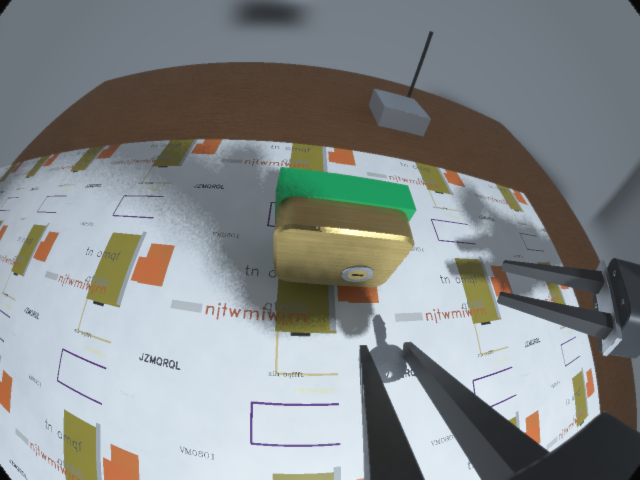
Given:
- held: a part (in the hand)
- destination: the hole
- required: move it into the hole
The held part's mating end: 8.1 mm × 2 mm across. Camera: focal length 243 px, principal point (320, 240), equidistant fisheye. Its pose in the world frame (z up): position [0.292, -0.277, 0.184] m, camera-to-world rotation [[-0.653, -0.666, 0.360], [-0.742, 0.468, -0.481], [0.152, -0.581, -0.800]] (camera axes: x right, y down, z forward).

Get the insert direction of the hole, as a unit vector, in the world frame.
[0.74, -0.67, 0.00]
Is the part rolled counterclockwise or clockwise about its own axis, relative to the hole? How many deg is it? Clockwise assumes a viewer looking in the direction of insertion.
Can't tell exactly from this view: probably between 22.0° clockwise and 17.0° counterclockwise. I'd look again from closer, or from another side.
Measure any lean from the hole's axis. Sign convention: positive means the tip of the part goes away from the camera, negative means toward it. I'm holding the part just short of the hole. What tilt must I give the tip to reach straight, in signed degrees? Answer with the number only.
-3.3
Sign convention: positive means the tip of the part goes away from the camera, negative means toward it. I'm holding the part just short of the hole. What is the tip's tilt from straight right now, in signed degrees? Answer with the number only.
3.3
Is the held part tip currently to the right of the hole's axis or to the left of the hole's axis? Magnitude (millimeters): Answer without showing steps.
11 mm right
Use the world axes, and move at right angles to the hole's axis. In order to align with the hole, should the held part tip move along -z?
Yes
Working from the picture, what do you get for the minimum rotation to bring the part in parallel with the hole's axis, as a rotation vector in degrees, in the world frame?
[-3, -4, -4]
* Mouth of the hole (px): (357, 275)
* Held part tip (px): (377, 314)
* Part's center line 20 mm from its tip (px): (382, 343)
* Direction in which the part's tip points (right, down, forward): [-0.07, -0.76, 0.65]
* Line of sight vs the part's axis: 69.3°
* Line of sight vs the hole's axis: 62.5°
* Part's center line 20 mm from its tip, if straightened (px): (379, 344)
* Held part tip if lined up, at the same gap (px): (360, 315)
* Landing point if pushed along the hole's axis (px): (373, 274)
